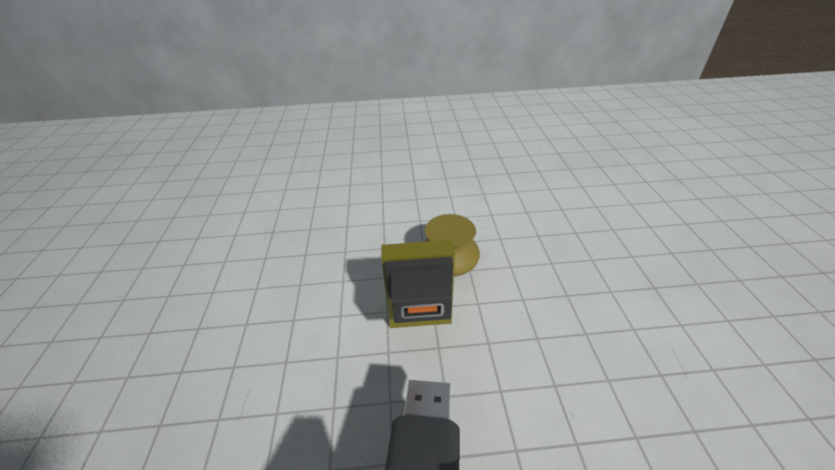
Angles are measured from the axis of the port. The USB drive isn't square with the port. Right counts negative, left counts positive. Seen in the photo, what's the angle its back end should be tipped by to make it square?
-9°

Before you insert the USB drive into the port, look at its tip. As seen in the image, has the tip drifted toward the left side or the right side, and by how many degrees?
The right side, 9 degrees

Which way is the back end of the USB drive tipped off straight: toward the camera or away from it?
The back end is tipped toward the camera.

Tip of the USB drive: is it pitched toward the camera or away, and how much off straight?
Away, 9°

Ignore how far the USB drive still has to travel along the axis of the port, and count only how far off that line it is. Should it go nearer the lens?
Yes

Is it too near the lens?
No

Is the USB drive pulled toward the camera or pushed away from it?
pushed
